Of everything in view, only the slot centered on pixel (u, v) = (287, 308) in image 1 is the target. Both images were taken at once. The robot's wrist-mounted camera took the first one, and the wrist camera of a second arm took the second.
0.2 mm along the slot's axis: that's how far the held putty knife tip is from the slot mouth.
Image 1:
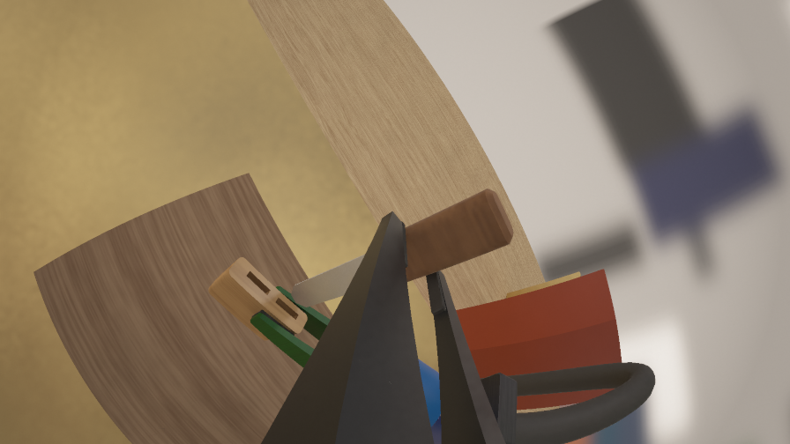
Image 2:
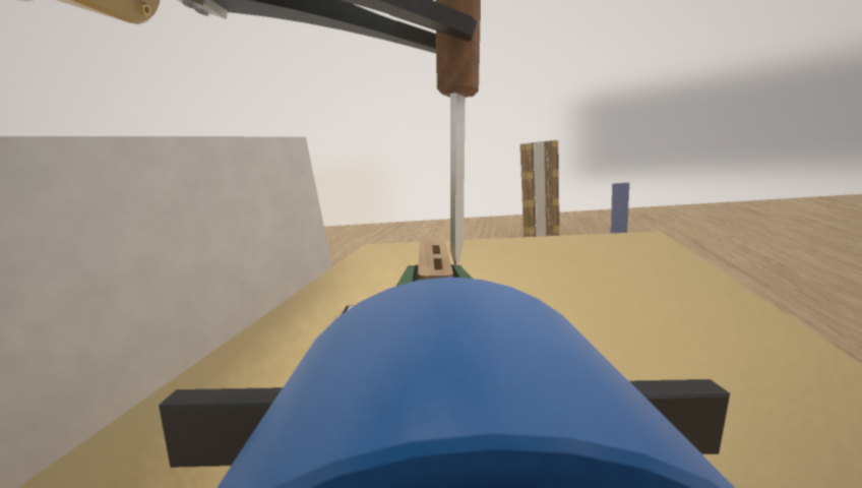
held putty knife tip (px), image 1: (294, 298)
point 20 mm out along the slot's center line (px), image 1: (305, 301)
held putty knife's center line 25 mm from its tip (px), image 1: (317, 289)
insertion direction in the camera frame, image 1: [-0.76, 0.41, 0.51]
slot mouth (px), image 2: (438, 263)
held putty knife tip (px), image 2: (457, 263)
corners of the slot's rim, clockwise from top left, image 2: (433, 258), (441, 258), (443, 270), (434, 270)
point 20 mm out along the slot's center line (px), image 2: (438, 221)
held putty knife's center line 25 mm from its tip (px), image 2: (457, 209)
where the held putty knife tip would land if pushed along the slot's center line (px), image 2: (457, 263)
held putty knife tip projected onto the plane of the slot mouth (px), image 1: (293, 298)
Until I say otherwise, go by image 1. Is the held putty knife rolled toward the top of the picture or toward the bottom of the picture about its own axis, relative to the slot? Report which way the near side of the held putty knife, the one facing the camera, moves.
up
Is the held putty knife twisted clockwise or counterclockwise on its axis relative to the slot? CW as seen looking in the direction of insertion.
clockwise
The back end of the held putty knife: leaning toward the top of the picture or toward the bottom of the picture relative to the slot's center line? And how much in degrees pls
1.6 degrees down
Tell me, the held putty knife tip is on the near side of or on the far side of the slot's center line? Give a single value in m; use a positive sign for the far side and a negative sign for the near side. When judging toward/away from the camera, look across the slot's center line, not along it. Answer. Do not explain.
0.008
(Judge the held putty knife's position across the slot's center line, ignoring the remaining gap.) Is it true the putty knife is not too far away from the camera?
No
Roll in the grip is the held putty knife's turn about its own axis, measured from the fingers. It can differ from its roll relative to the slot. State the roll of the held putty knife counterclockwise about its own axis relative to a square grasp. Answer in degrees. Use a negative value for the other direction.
-20.2
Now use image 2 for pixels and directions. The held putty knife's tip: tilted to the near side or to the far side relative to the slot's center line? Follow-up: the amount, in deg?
1.5 degrees to the far side
